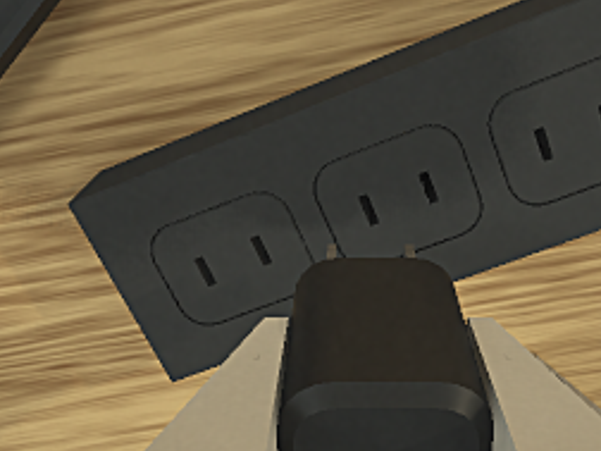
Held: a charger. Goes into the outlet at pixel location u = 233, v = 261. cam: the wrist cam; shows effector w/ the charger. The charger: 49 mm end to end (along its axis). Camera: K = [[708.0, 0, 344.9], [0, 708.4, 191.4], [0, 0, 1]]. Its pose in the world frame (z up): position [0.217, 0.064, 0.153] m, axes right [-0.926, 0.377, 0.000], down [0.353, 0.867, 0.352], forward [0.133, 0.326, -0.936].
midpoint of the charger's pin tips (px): [370, 259]
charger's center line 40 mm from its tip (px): [381, 416]
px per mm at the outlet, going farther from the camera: 4.4
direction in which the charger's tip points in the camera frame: [0.00, -0.36, 0.93]
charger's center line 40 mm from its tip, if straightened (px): [381, 412]
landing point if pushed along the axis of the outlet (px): [366, 207]

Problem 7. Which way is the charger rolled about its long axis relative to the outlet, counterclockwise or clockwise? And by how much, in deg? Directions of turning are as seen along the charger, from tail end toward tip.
clockwise, 22 degrees

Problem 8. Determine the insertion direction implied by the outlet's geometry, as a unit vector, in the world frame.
[0.00, 0.00, -1.00]

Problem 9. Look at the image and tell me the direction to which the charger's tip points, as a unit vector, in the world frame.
[0.00, -0.01, -1.00]

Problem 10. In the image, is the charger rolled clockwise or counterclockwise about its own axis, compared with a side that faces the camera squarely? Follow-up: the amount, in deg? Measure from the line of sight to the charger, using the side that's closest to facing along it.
clockwise, 4 degrees

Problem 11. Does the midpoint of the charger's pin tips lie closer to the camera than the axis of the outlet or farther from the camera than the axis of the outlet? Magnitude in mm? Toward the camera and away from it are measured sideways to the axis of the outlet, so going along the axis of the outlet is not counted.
closer, 16 mm

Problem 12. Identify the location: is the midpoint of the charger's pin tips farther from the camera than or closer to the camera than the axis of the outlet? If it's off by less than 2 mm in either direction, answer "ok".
closer
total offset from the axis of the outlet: 30 mm
